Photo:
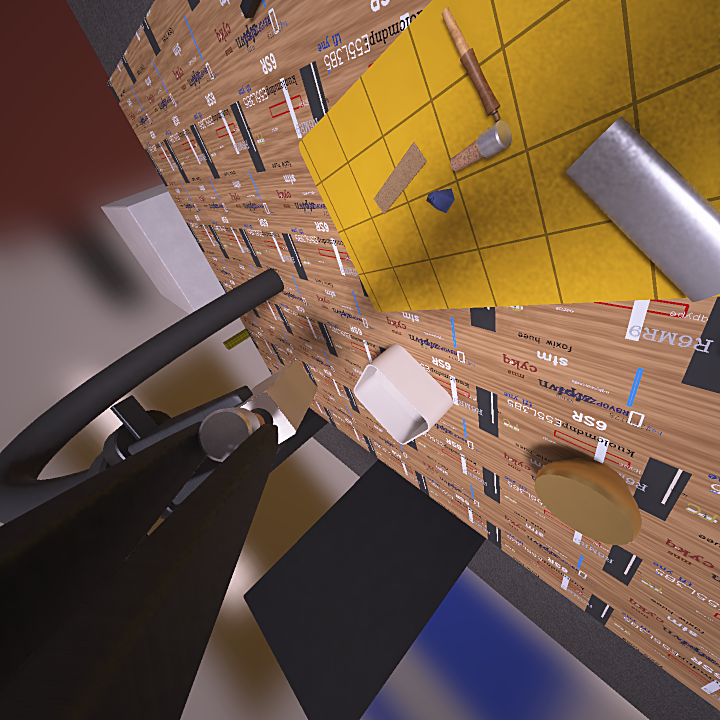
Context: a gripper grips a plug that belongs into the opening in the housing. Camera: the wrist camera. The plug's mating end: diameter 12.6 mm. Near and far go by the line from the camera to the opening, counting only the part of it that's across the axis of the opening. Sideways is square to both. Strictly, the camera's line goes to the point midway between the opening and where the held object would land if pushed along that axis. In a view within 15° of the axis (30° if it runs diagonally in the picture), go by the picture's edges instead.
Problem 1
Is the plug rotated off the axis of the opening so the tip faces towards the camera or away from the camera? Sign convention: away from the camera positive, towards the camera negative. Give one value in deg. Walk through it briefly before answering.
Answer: Tip at [253, 424]
30 mm back along its center line: [235, 431]
If it were straight, that would be at [224, 458]
The difference has a component of 24.8 px towards the camera
At about 2.4 px/mm, that's 24.8 / 2.4 = 10.3 mm
Its rear end leans asin(10.3 / 30) = 20° that way, so its tip points away from the camera
Final answer: 20
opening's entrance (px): [259, 421]
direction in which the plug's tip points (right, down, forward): [-0.09, 0.11, 0.99]
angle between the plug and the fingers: 21°
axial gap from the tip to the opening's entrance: 4.5 mm
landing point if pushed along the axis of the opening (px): [256, 420]
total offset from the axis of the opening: 1.6 mm
